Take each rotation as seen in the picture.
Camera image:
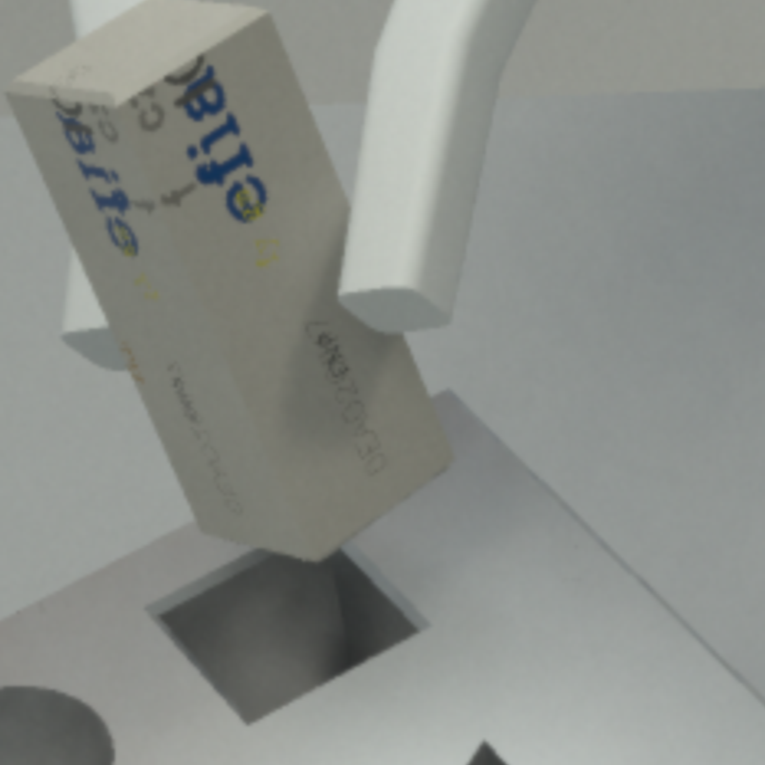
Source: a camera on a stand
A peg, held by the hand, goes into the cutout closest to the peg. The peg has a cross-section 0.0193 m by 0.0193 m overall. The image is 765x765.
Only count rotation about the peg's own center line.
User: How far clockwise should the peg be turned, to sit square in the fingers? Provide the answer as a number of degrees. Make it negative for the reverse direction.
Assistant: -25
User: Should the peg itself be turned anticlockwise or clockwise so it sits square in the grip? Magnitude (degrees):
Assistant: 25° anticlockwise
